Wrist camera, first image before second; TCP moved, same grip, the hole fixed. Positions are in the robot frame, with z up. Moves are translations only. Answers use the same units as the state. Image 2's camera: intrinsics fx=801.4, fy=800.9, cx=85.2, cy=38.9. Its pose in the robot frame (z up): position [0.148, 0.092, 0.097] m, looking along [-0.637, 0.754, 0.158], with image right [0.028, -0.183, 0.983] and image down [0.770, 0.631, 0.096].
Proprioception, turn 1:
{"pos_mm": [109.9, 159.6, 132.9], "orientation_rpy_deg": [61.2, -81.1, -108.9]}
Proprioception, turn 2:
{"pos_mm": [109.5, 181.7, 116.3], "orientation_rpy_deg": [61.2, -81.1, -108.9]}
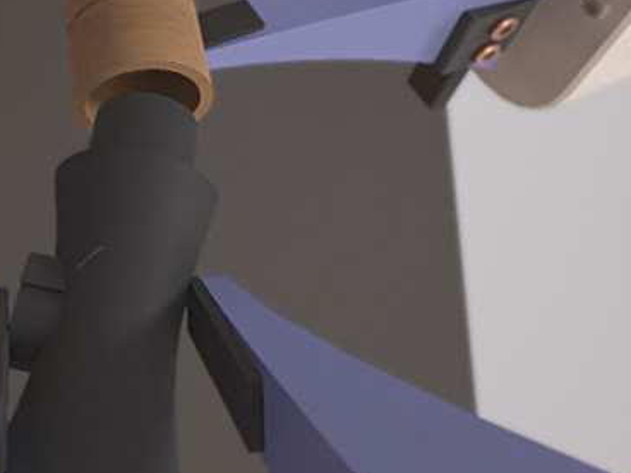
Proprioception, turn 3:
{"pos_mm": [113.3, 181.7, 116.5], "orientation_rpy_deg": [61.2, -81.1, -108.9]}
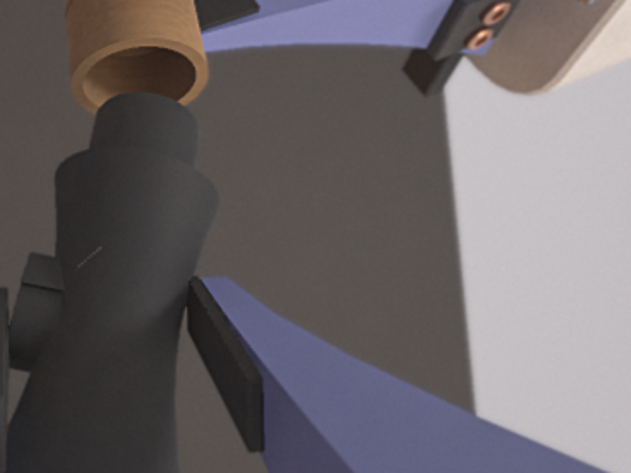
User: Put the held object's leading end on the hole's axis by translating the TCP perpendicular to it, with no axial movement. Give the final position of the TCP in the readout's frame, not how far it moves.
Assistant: [113.3, 183.4, 116.8]
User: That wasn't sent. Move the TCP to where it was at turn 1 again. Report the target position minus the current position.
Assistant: [-3.4, -22.1, 16.4]
